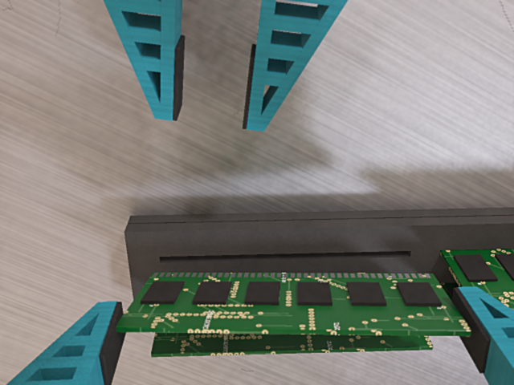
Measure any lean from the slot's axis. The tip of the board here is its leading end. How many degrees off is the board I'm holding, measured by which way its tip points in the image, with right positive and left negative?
3°
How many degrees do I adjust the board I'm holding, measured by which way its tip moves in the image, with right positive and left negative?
-3°
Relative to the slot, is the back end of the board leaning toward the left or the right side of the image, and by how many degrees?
Toward the left side, 3 degrees
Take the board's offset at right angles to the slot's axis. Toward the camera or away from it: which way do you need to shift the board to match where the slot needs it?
Away
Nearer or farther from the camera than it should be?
nearer
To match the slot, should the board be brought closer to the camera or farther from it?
Farther
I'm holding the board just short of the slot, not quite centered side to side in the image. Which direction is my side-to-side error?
Rightward.
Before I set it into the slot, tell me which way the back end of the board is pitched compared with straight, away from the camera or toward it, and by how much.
Toward the camera by 14°
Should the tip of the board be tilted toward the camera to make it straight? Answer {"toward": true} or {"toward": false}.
{"toward": true}
